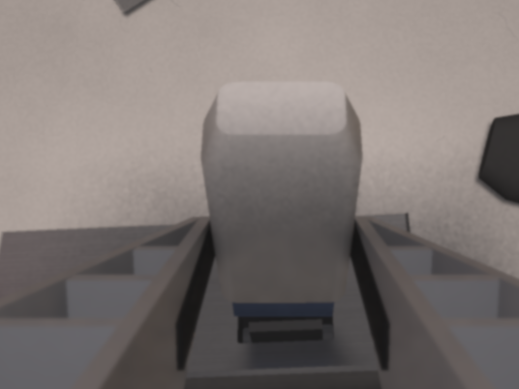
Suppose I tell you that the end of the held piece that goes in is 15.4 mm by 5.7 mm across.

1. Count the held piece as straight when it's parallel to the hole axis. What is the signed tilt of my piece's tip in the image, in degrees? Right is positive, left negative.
-3.4°
